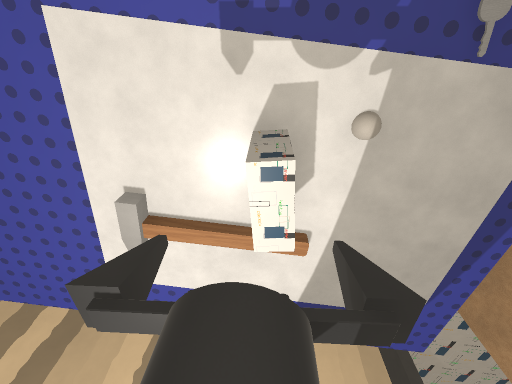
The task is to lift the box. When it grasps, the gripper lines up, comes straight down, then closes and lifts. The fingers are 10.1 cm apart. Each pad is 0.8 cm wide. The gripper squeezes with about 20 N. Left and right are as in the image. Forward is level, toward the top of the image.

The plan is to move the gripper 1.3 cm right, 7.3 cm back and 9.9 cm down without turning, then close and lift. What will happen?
It's held firmly, and lifts cleanly.
